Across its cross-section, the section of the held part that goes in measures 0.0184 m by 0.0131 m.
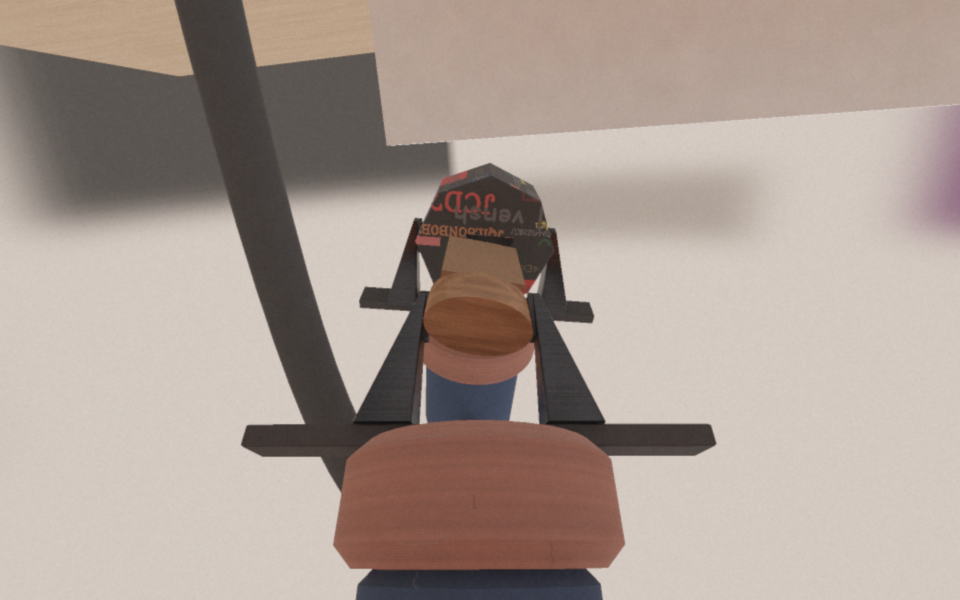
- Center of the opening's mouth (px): (488, 252)
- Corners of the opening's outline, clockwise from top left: (465, 234), (513, 238), (509, 270), (463, 267)
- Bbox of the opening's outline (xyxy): [463, 234, 513, 270]
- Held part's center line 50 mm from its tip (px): (478, 312)
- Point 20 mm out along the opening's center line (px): (489, 271)
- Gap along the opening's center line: 7.2 mm
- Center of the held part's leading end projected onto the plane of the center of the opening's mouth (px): (478, 248)

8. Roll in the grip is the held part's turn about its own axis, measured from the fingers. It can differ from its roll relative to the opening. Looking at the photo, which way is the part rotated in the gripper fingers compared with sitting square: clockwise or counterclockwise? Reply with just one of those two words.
clockwise

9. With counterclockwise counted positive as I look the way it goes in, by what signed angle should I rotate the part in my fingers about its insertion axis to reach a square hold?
11.5°

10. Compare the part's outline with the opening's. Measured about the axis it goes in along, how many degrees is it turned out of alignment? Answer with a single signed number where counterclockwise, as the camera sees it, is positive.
-7.0 degrees

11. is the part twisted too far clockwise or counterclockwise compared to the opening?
clockwise

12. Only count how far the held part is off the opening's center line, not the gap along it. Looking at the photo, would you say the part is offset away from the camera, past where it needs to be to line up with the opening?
No

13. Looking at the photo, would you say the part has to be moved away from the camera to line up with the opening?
Yes

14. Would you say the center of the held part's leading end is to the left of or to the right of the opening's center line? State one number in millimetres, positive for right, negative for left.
-4.1

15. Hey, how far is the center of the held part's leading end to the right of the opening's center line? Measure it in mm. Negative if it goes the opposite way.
-4.1
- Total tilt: 0.0°
